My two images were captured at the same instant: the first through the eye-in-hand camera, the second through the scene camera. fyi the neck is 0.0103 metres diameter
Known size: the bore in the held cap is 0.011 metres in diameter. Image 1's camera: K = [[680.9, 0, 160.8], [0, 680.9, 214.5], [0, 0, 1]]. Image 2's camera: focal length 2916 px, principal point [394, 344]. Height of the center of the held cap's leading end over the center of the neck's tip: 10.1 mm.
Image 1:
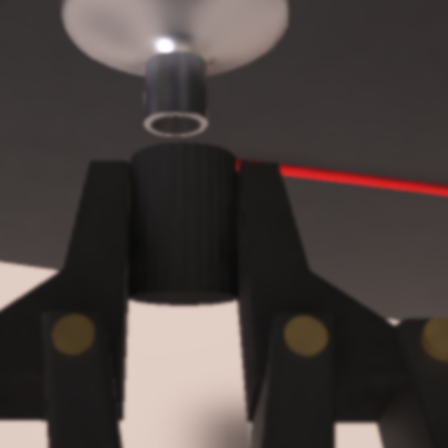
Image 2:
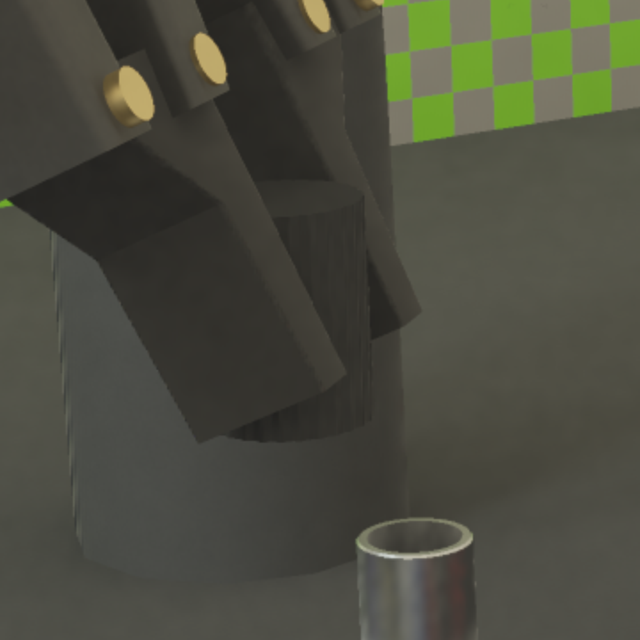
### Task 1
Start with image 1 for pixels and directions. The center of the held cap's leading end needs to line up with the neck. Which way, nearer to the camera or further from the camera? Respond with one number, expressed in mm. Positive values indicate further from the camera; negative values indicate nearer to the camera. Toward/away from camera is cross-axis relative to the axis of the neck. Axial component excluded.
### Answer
11.5
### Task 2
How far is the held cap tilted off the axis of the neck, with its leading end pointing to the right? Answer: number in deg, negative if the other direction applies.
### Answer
0
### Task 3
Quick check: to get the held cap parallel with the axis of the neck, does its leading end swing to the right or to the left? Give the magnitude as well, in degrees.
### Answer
0°
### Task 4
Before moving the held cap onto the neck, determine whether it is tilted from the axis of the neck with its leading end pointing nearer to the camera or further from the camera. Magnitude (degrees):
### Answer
0°
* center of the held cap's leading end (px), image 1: [183, 160]
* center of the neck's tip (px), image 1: [175, 125]
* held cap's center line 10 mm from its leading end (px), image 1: [183, 228]
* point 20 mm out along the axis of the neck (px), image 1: [175, 245]
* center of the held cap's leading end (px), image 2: [289, 416]
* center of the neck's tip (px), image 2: [414, 536]
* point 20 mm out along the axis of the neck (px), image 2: [405, 317]
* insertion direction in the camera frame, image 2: [0.04, 0.96, 0.27]
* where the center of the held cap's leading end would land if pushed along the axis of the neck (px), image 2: [295, 525]
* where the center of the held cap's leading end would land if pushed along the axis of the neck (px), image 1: [182, 95]
